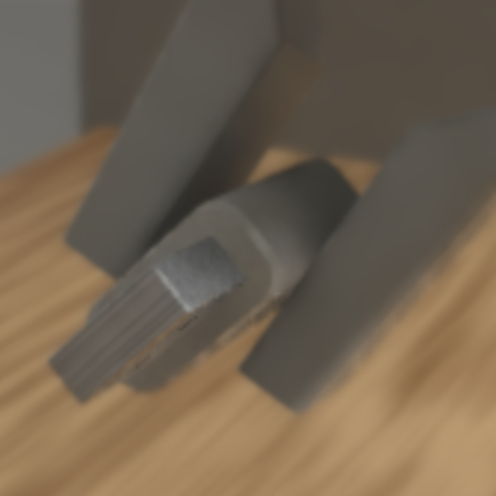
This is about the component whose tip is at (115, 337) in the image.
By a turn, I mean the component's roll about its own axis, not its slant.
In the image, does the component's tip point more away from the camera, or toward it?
Toward

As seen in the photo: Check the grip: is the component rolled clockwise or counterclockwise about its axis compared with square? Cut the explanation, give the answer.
Clockwise
